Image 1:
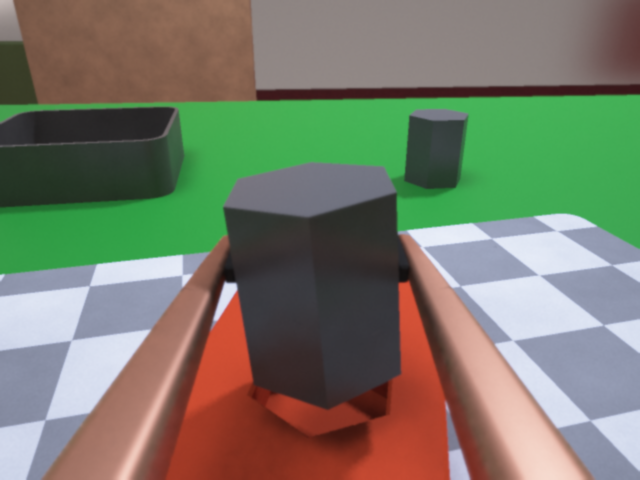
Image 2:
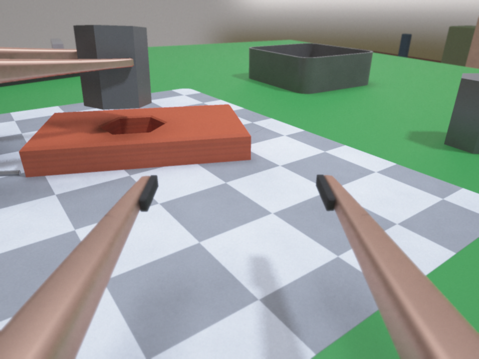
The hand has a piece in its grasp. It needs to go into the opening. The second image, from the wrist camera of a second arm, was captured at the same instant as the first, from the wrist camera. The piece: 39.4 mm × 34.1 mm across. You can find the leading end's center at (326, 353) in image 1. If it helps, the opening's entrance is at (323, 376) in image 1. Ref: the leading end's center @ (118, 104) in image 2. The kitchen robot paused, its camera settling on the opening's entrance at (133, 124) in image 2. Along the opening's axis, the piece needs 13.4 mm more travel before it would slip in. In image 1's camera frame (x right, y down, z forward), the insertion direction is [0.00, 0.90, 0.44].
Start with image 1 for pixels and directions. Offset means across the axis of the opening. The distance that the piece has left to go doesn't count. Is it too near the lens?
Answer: Yes
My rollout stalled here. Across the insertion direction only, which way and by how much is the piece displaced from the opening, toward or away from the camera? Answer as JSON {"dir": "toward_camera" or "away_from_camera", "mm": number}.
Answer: {"dir": "toward_camera", "mm": 7.0}
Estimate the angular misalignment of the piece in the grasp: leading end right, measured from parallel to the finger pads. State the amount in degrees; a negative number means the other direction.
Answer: +5
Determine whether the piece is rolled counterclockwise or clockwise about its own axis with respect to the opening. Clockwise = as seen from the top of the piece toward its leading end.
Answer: counterclockwise
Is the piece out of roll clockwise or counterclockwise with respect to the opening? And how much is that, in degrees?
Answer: 11 degrees counterclockwise
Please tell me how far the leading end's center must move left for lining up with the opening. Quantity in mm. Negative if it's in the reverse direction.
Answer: +0.6
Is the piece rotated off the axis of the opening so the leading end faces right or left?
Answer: right
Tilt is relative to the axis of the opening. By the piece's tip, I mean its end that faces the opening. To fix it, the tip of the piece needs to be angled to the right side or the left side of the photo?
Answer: It needs to be angled to the left side.
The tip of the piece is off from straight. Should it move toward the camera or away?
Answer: away
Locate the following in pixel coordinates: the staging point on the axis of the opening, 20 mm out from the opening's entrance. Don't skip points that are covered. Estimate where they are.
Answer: (324, 315)
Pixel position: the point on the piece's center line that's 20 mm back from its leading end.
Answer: (319, 282)
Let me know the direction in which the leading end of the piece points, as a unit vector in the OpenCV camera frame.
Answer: [0.09, 0.92, 0.39]
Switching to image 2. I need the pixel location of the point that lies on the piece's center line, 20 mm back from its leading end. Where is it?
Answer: (115, 70)
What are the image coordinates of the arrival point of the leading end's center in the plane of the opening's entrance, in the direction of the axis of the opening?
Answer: (122, 125)
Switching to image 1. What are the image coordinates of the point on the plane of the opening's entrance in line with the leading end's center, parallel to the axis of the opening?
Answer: (326, 394)
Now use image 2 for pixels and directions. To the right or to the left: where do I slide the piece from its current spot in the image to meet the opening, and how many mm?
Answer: To the right, 6.9 mm
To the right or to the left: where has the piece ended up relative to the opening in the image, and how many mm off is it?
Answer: To the left, 6.9 mm
